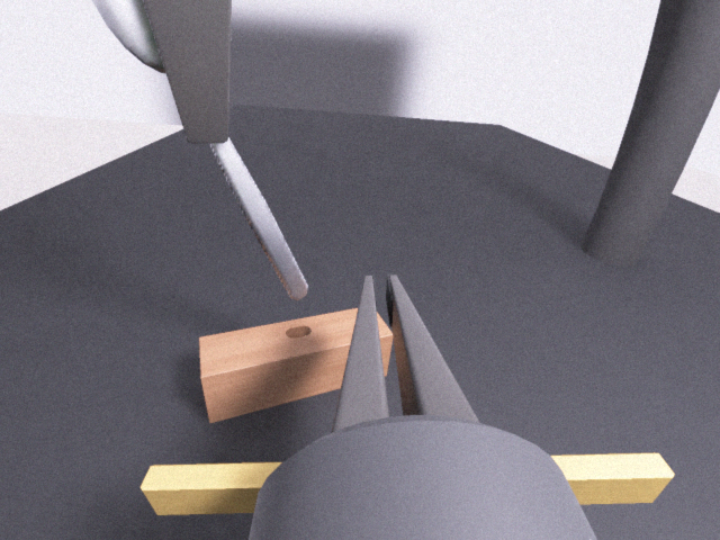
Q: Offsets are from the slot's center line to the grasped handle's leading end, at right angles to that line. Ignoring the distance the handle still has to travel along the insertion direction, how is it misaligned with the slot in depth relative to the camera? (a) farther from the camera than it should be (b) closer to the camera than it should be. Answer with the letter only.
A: b
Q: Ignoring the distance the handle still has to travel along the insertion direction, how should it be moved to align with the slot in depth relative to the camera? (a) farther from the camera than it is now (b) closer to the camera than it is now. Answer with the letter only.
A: a
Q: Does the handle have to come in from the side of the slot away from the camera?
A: No
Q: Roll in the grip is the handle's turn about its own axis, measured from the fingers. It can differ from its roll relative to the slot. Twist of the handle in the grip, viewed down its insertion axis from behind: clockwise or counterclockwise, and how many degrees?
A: Counterclockwise 14°
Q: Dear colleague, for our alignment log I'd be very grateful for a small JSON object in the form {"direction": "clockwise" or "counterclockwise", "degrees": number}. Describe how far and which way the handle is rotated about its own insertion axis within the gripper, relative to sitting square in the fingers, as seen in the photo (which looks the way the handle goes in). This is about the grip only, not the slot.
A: {"direction": "counterclockwise", "degrees": 14}
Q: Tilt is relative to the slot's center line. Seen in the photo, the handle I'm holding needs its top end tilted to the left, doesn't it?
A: No
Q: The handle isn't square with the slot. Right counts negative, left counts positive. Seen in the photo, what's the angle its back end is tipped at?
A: 20°
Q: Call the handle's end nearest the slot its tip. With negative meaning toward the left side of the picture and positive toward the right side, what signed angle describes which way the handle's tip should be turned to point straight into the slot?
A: -20°
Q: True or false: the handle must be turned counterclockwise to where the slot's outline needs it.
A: False
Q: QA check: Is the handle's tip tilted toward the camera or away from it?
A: The tip is tilted 9° away from the camera.
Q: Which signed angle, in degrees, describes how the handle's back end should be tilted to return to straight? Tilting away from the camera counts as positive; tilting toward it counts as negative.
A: +9°
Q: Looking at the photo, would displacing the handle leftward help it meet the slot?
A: Yes
